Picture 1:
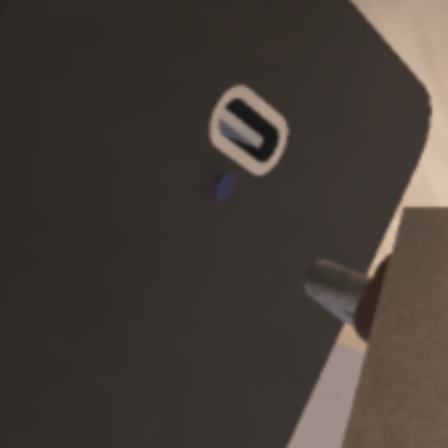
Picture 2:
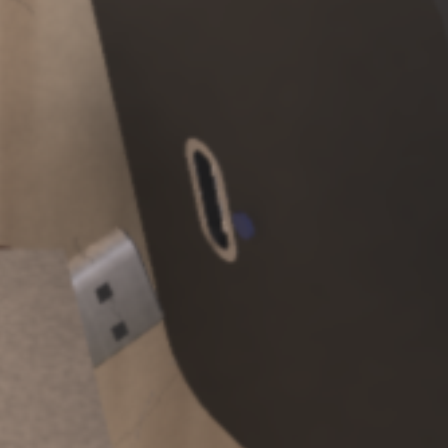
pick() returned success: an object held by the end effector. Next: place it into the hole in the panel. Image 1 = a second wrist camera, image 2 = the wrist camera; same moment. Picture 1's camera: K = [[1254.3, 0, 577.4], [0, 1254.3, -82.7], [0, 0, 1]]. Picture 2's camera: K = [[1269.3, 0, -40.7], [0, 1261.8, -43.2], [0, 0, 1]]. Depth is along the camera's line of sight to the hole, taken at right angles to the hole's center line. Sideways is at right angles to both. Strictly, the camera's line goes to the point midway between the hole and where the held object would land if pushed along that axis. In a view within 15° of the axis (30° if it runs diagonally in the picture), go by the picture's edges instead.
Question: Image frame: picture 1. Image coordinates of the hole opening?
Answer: [249, 131]

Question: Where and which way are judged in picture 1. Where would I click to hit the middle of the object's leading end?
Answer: [335, 292]

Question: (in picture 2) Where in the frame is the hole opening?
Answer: [211, 200]

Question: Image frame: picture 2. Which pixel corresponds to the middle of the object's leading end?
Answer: [142, 273]

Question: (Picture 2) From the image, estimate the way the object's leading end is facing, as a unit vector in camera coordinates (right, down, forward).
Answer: [0.83, -0.49, 0.25]

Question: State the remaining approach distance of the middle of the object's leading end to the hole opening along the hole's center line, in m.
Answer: 0.0104 m

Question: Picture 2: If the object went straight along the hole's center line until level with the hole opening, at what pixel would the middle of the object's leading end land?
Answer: [270, 209]

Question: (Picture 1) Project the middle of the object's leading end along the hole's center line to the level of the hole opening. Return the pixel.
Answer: [217, 244]

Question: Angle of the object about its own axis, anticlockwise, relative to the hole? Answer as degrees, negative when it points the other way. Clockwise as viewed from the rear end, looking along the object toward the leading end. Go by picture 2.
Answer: -5

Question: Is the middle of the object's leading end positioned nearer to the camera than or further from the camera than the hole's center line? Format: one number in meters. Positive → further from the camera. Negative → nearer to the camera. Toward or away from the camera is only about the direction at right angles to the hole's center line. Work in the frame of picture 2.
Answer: -0.0082

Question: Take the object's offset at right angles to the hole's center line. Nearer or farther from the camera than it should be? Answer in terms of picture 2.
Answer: nearer

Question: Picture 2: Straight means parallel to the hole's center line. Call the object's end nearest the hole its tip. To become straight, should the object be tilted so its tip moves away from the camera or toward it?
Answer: It should be tilted so its tip moves away from the camera.

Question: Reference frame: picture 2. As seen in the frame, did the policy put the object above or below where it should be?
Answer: Below

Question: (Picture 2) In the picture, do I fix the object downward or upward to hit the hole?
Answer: Fix it upward in the picture.

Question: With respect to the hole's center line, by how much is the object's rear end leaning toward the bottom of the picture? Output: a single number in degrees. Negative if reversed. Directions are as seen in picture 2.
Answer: 8
